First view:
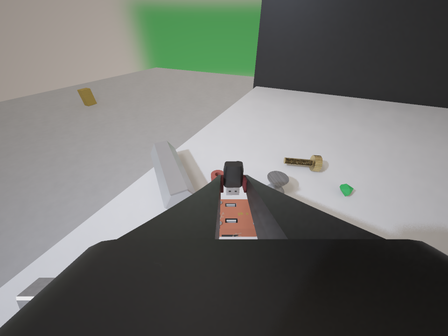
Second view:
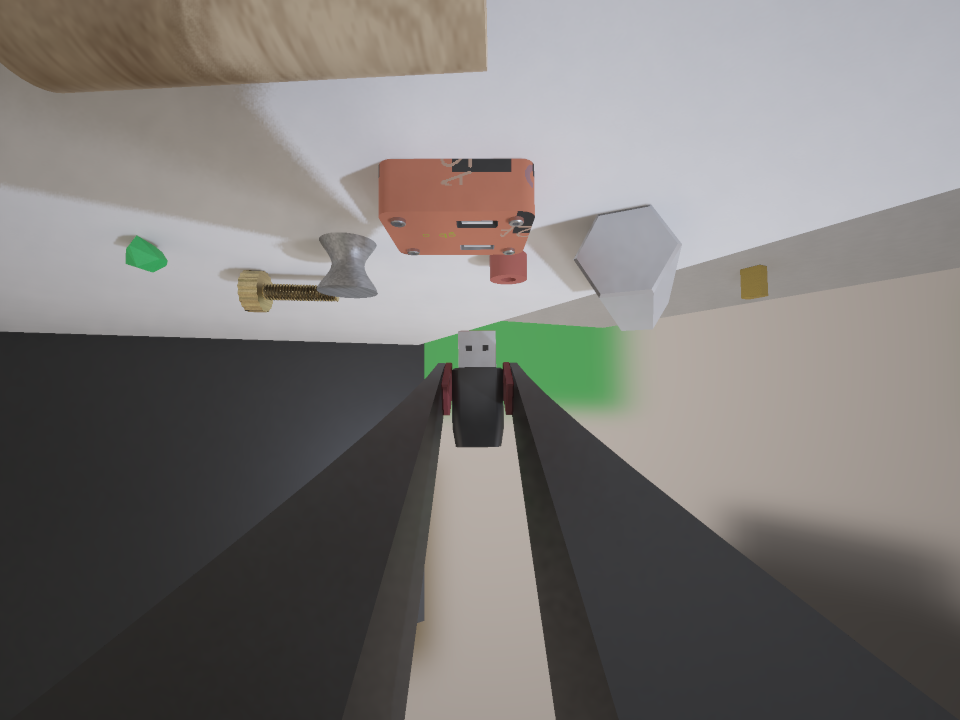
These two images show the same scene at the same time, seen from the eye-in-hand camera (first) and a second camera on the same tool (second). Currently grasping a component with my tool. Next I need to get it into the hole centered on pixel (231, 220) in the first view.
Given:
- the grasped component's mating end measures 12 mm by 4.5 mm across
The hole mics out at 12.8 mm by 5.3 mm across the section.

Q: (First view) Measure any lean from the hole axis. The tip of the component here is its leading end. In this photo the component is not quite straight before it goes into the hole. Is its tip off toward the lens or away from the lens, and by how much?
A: Away from the lens, 3°
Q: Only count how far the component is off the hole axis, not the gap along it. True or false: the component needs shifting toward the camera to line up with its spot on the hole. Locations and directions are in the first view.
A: True
